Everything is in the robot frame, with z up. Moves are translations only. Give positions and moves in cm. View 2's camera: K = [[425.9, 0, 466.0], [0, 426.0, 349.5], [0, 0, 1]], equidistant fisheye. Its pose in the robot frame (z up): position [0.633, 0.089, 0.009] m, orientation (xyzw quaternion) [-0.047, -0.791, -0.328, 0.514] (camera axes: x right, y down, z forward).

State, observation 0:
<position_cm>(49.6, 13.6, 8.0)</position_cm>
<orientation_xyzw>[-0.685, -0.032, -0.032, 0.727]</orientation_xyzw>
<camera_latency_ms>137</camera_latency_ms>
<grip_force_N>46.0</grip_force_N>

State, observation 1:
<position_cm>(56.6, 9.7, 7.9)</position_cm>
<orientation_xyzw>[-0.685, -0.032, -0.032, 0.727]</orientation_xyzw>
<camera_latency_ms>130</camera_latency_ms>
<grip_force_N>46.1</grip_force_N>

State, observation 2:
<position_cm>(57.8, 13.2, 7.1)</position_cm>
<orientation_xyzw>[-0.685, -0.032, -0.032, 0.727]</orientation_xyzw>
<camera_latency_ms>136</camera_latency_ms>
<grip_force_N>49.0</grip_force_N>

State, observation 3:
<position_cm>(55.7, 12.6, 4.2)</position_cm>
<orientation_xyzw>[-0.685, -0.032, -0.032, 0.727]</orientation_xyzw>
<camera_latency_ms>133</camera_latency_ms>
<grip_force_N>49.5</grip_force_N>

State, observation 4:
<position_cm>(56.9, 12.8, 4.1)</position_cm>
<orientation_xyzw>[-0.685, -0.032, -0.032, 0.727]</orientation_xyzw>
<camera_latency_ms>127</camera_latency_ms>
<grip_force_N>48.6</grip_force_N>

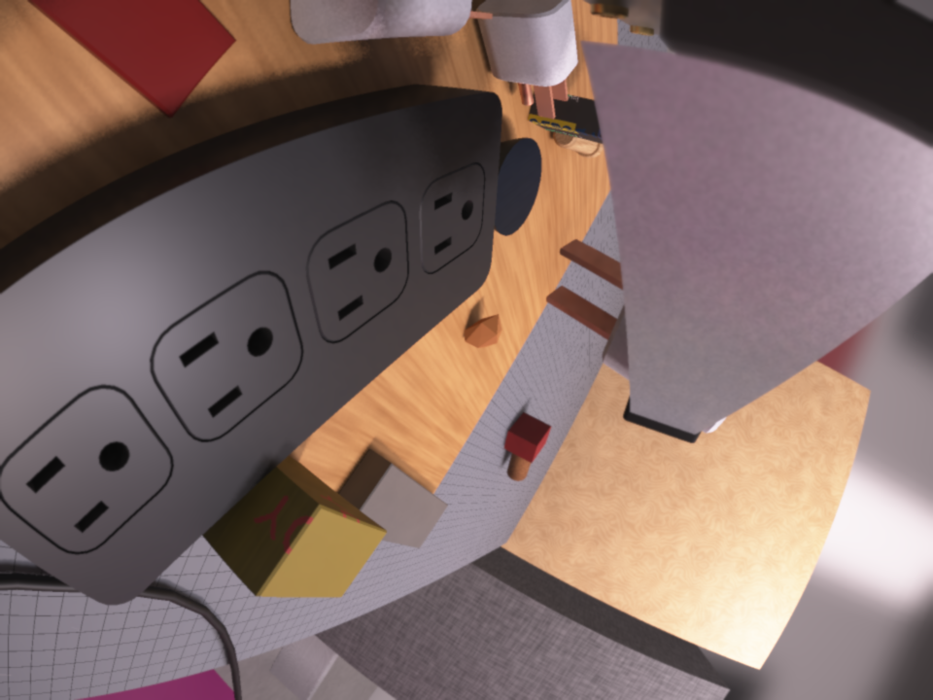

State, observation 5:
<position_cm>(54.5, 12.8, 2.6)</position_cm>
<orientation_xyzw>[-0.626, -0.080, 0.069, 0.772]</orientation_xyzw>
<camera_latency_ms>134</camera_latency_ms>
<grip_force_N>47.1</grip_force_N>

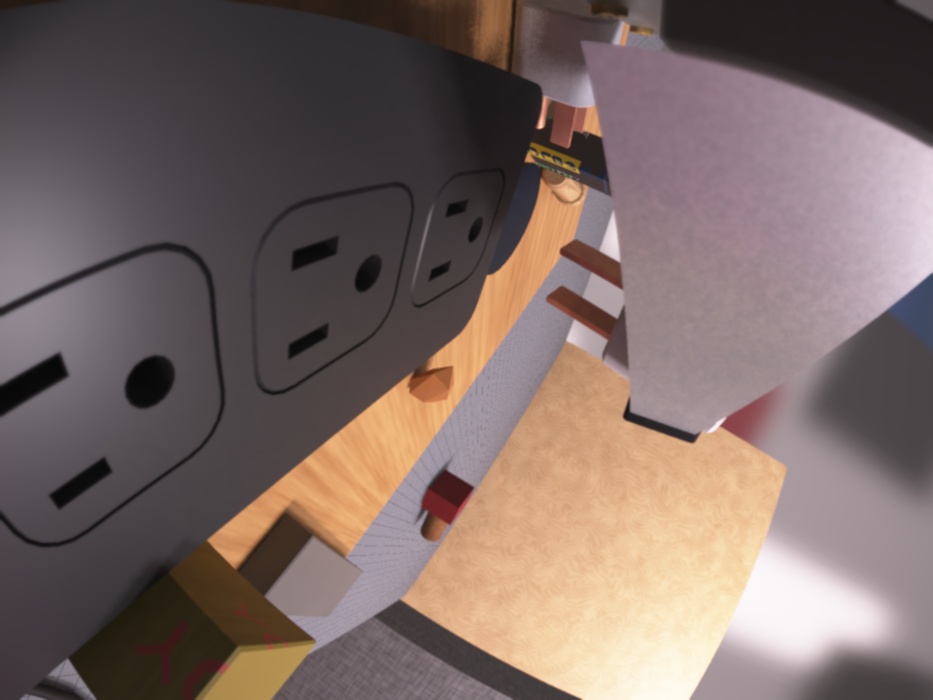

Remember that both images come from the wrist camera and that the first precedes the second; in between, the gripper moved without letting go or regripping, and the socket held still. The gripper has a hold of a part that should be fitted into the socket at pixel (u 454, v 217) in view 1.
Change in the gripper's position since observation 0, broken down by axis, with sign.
(4.9, -0.8, -5.4)
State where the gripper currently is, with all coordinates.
(54.5, 12.8, 2.6)
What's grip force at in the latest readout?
47.1 N
